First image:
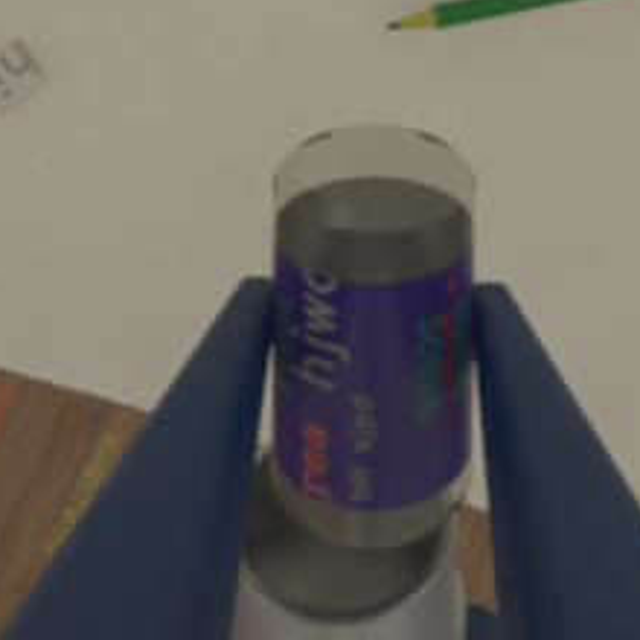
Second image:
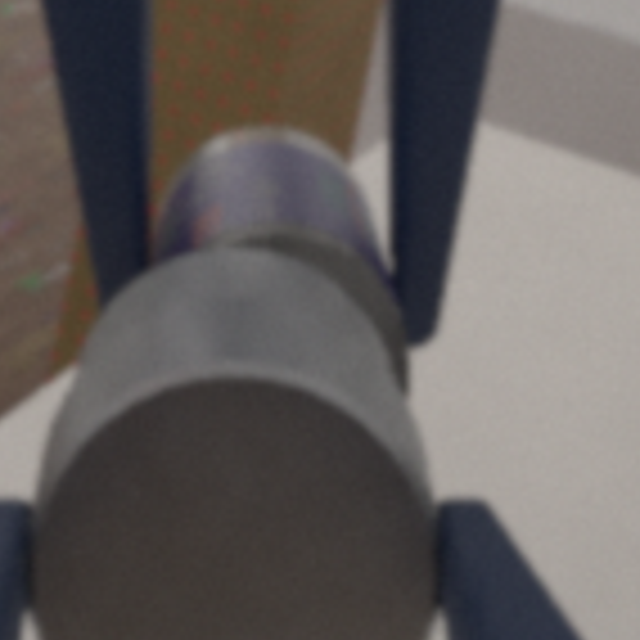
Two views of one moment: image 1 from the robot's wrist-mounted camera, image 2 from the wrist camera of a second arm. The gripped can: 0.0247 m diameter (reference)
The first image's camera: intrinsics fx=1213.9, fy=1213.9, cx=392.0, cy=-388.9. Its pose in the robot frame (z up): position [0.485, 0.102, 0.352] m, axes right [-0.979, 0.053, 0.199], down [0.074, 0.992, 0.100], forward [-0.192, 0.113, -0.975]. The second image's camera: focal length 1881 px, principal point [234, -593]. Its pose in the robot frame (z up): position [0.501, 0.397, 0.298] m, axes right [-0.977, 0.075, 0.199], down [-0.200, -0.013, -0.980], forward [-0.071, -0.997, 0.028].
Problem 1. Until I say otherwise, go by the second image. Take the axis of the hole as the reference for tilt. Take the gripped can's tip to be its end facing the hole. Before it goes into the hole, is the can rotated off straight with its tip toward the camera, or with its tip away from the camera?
It's rotated with its tip toward the camera.
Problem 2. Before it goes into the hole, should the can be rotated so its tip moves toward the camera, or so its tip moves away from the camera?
It should be rotated so its tip moves away from the camera.
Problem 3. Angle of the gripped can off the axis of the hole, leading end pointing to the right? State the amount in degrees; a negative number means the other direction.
0.9
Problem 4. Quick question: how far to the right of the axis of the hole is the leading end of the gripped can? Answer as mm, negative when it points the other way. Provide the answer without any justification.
4.0
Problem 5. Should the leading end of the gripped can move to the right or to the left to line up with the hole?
left
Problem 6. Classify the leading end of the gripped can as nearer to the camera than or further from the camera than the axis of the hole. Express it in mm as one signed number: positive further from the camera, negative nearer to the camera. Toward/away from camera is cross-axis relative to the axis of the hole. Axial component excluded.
-0.1
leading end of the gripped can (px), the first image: [372, 481]
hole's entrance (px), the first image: [338, 510]
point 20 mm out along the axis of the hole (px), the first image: [341, 363]
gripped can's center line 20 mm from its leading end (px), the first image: [373, 322]
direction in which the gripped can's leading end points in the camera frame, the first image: [-0.01, 1.00, 0.02]
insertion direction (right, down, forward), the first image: [-0.02, 0.99, 0.13]
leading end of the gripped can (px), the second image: [278, 382]
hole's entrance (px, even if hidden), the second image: [234, 409]
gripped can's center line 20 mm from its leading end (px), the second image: [270, 301]
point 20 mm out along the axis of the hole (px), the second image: [234, 302]
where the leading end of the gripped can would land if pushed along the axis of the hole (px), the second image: [279, 407]
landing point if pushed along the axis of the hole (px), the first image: [371, 512]
